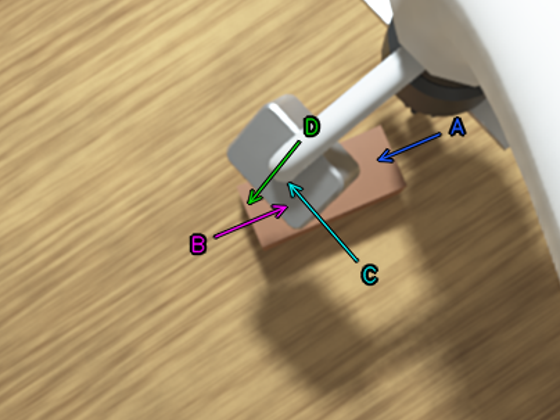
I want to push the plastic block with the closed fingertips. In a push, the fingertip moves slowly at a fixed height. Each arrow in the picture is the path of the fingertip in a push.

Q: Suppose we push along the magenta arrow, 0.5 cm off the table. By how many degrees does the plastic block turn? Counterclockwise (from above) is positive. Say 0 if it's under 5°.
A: 0

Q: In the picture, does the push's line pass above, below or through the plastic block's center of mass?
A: Through it

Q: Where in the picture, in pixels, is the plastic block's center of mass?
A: (320, 189)

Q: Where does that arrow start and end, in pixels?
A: From (215, 236) to (285, 207)
